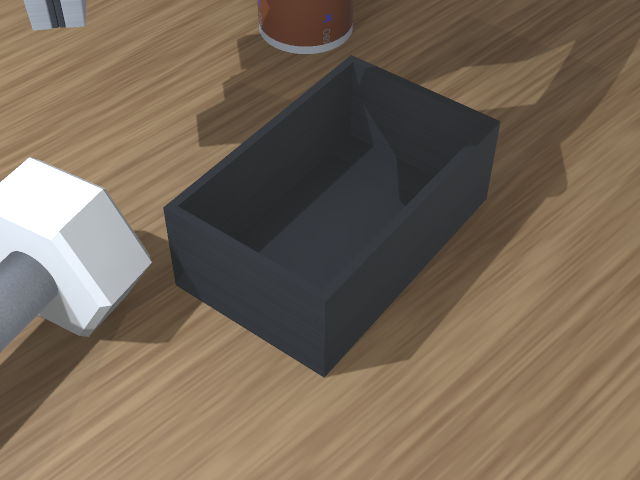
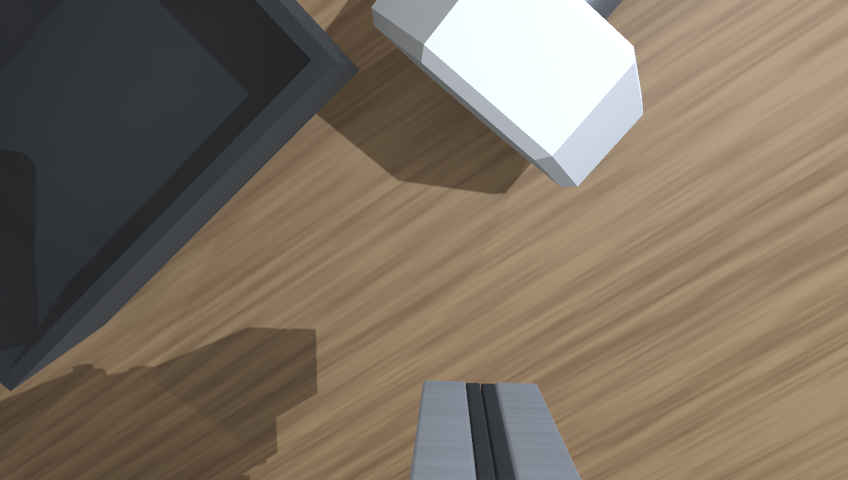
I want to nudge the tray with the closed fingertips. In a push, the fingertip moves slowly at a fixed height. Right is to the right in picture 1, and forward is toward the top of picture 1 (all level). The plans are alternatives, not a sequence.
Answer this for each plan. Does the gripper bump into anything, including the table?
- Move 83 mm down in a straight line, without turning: No
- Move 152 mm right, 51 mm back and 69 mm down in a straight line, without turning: Yes
